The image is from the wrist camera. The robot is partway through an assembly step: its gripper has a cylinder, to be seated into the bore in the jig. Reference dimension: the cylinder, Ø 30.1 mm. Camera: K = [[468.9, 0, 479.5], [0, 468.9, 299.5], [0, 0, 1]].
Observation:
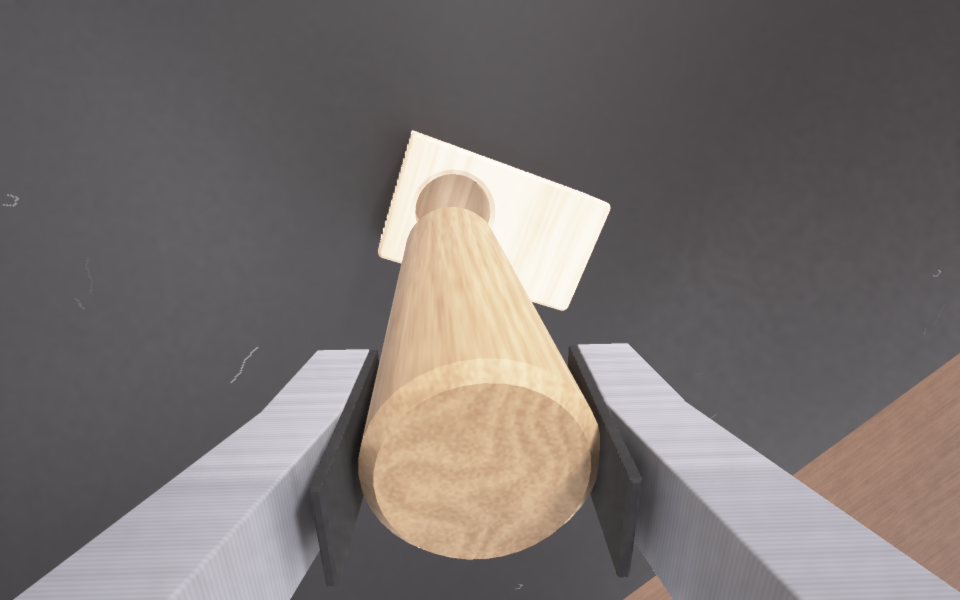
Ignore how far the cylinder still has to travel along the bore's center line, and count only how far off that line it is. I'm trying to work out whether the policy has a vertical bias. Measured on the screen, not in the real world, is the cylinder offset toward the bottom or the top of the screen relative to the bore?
Bottom
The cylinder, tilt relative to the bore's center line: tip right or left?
right
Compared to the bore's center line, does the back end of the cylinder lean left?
yes
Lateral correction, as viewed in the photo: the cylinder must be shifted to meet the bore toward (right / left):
Right
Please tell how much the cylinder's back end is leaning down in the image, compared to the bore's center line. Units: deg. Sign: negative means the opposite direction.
0
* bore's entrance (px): [453, 213]
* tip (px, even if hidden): [451, 251]
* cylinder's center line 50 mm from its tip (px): [459, 308]
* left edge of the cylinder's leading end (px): [411, 252]
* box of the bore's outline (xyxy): [415, 174, 490, 250]
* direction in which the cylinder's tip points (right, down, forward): [-0.09, -0.35, 0.93]
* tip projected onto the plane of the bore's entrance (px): [441, 220]
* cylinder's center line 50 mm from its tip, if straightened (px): [469, 307]
